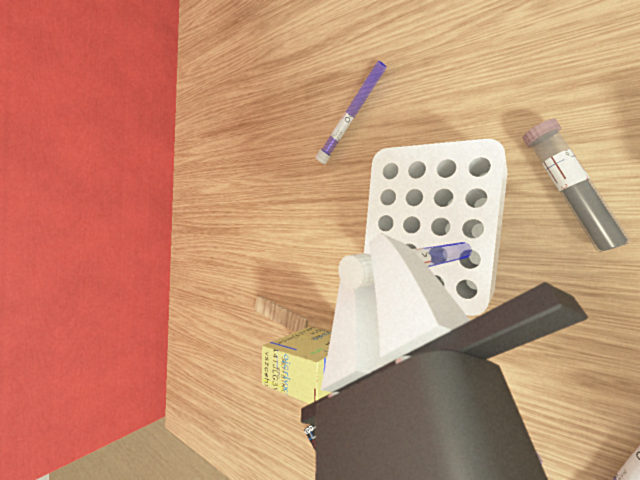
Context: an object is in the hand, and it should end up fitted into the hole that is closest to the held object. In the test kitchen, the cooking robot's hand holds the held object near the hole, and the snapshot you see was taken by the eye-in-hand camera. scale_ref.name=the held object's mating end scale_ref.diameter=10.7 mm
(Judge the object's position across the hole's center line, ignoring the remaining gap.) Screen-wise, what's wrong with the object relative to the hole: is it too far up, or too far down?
It's too far up on the screen.
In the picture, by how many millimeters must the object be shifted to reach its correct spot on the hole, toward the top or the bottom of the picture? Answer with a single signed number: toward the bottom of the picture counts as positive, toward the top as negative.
+6 mm
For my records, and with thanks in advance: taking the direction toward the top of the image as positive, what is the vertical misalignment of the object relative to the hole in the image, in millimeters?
+6 mm
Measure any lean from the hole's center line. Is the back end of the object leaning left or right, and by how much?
Left, 14.0°
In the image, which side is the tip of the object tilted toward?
Right
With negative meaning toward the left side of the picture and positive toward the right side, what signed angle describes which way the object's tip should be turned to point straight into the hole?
-14.0°
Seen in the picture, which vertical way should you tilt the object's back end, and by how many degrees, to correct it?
Up, 3.8°
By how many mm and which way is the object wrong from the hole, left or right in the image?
3 mm left
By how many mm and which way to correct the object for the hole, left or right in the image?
3 mm right
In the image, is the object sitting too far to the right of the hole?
No
